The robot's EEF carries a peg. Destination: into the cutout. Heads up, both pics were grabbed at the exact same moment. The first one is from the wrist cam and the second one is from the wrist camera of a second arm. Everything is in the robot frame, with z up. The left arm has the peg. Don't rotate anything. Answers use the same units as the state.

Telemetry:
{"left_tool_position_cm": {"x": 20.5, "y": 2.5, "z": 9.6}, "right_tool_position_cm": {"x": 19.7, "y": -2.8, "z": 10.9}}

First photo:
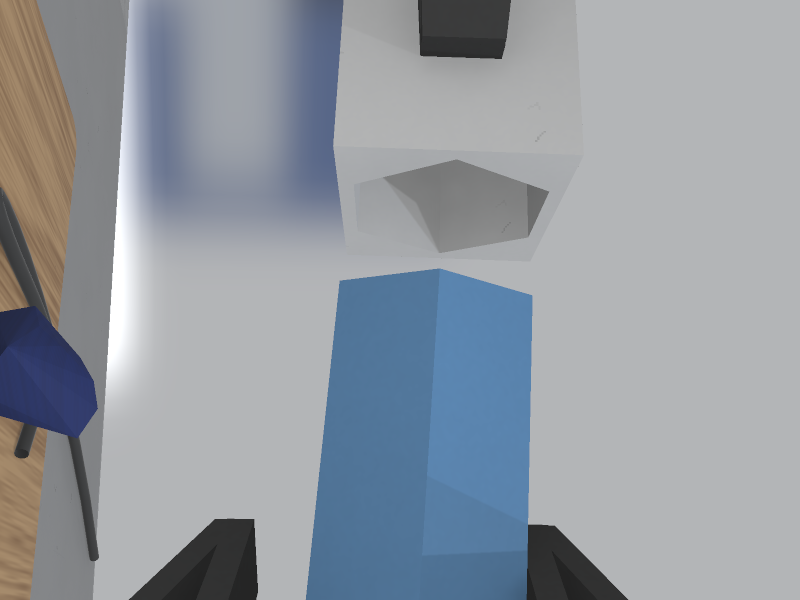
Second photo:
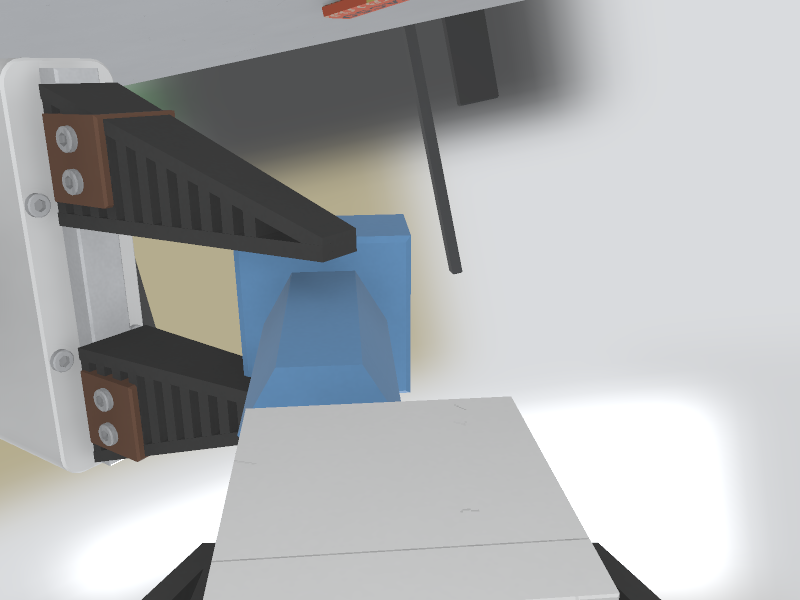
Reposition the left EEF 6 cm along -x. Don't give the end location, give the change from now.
{"x": -6.0, "y": 0.0, "z": 0.0}
